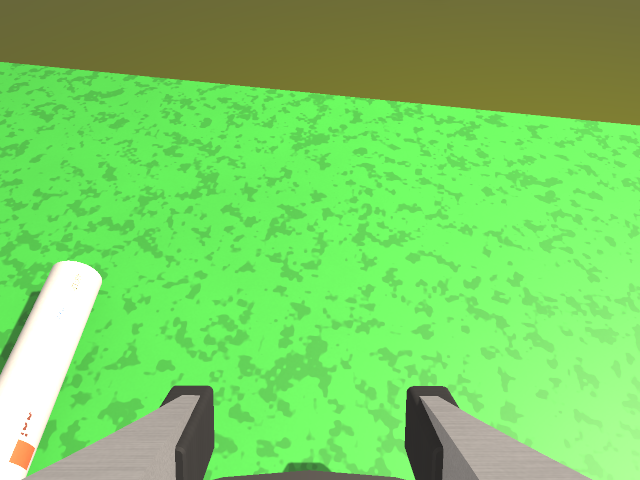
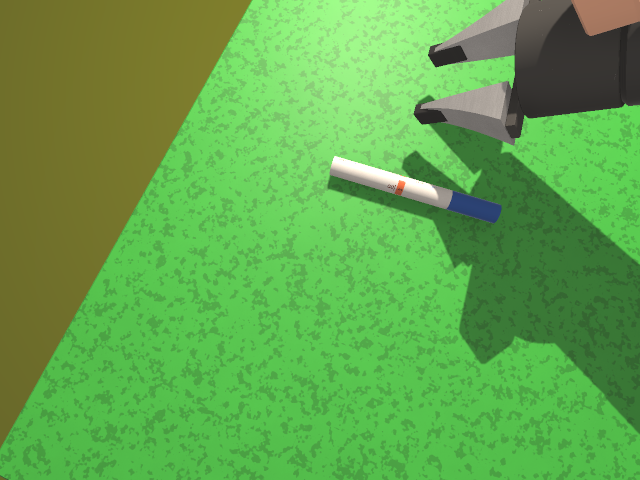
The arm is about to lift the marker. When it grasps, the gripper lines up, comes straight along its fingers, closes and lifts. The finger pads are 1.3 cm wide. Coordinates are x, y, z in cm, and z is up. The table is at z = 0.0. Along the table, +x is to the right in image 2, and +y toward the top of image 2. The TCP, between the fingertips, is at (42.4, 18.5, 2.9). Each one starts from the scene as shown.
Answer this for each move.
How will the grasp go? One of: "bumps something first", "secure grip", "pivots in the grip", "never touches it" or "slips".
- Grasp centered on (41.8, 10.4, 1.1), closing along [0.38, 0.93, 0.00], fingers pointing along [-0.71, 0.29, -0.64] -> secure grip
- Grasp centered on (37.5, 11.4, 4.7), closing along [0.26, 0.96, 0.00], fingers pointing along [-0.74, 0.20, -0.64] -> never touches it
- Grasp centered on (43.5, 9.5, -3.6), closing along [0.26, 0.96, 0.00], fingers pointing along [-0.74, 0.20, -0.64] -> bumps something first
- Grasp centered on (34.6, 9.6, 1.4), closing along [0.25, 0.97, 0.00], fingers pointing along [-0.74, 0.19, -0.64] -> bumps something first
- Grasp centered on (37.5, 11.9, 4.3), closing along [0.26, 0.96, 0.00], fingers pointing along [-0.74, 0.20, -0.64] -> never touches it
